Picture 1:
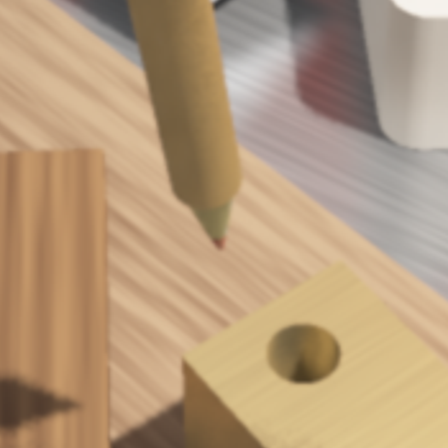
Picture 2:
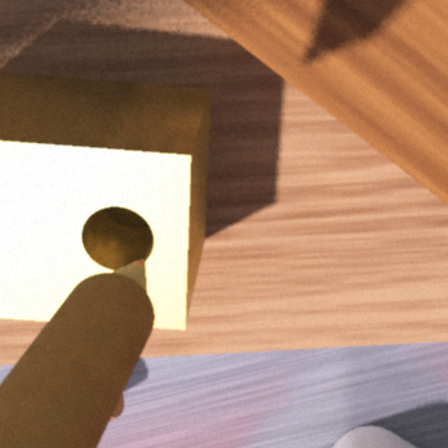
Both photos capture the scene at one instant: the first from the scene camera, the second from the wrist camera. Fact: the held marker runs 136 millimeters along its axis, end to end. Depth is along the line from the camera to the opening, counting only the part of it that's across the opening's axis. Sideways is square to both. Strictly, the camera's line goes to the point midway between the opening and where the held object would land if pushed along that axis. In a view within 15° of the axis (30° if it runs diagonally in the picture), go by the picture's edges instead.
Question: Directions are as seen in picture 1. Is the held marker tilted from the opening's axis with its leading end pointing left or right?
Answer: right
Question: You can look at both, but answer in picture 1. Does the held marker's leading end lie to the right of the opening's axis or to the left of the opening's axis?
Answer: left
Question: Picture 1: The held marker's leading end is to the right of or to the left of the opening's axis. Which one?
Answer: left
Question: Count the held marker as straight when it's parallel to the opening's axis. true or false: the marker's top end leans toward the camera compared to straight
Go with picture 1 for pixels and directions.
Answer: true
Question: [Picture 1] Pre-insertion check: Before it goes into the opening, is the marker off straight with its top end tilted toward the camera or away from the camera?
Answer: Its top end is tilted 7.0° toward the camera.
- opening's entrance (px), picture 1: (303, 353)
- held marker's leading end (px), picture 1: (220, 247)
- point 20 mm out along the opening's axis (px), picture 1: (305, 298)
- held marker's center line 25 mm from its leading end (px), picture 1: (206, 181)
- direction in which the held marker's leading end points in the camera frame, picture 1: [0.08, 0.52, 0.85]
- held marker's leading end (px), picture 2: (141, 262)
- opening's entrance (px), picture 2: (117, 239)
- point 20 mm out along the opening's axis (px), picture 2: (100, 280)
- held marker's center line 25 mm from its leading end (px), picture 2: (111, 311)
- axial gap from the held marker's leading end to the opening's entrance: 37.1 mm
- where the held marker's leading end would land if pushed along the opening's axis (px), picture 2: (167, 186)
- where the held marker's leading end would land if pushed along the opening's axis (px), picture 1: (222, 352)
